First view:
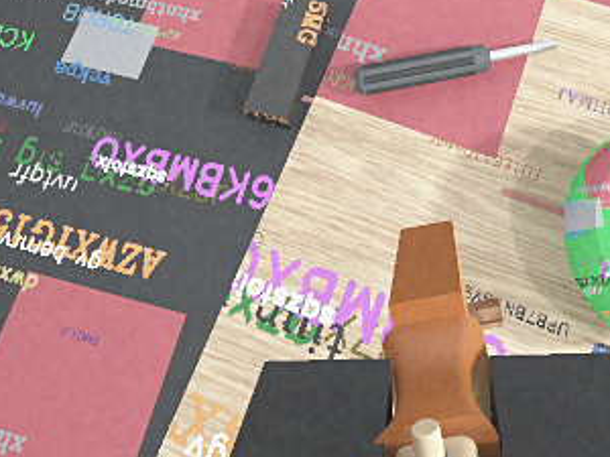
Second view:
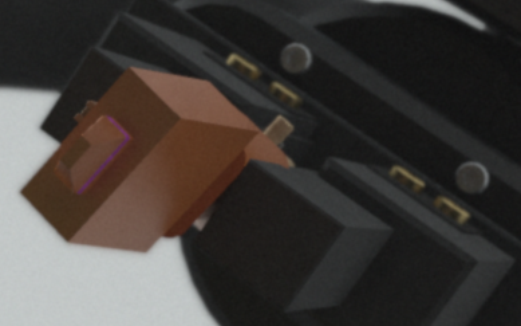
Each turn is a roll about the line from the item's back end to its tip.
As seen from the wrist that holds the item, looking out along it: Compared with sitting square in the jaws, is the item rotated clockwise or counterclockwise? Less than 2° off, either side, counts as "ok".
Counterclockwise

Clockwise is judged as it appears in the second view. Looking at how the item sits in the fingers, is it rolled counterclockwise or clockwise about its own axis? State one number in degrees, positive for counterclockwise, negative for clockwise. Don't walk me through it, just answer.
-9

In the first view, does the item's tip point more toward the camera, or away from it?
Away

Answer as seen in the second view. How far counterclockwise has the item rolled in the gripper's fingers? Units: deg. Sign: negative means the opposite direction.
-9

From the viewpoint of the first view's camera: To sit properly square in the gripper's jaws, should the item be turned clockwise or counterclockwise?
Clockwise
